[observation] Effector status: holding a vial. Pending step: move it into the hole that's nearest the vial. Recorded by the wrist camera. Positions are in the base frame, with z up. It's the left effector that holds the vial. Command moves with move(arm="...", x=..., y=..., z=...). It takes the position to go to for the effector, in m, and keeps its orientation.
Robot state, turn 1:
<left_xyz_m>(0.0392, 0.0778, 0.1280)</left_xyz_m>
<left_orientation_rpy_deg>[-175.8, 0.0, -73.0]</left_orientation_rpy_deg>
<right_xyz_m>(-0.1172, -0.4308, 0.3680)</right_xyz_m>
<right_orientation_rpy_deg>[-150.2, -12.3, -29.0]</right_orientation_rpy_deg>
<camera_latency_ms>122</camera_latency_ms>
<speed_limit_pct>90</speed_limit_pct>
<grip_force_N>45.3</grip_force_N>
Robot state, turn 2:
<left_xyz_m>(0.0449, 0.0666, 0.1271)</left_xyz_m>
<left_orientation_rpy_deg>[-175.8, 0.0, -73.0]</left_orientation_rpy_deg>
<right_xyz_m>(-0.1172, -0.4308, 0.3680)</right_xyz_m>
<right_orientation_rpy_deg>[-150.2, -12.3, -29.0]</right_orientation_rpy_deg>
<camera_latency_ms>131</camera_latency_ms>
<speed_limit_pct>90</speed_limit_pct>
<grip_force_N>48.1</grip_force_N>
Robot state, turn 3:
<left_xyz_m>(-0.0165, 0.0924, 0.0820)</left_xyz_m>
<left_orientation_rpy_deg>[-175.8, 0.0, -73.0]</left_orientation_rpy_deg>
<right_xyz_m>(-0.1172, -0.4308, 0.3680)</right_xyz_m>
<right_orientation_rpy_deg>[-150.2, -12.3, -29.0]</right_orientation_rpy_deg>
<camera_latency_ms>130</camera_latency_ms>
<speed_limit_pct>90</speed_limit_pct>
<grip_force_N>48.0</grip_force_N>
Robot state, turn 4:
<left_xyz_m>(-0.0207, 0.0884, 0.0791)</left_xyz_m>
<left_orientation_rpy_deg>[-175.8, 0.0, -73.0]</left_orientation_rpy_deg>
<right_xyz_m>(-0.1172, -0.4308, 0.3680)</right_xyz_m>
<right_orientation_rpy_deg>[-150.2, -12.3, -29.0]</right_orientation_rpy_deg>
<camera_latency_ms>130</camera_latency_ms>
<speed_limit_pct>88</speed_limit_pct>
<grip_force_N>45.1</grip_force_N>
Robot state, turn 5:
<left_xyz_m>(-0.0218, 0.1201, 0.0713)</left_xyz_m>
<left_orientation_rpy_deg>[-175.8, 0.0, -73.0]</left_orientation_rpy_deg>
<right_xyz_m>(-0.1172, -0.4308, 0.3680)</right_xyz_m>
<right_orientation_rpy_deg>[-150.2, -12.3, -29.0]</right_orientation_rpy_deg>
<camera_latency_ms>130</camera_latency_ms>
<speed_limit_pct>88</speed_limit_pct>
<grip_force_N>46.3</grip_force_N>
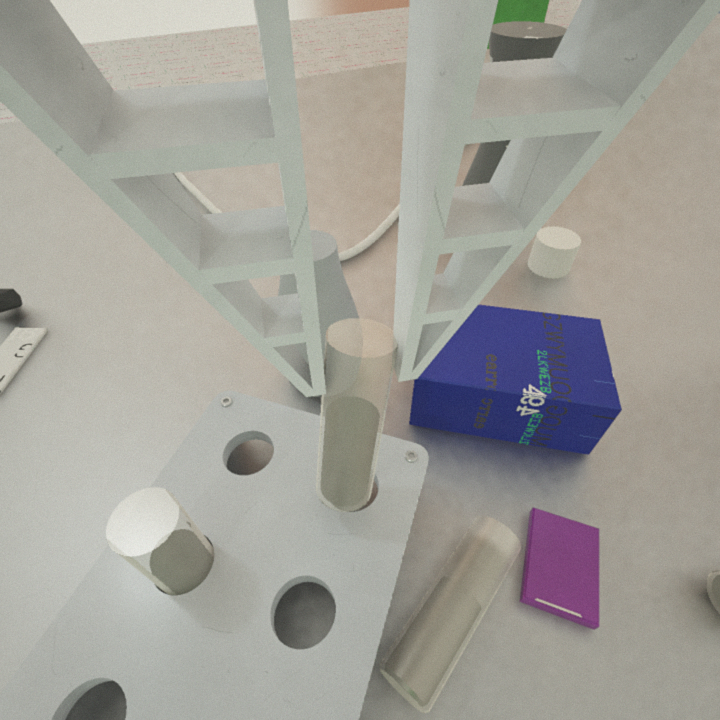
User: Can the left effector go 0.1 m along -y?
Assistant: move(arm="left", x=-0.0218, y=0.0201, z=0.0713)
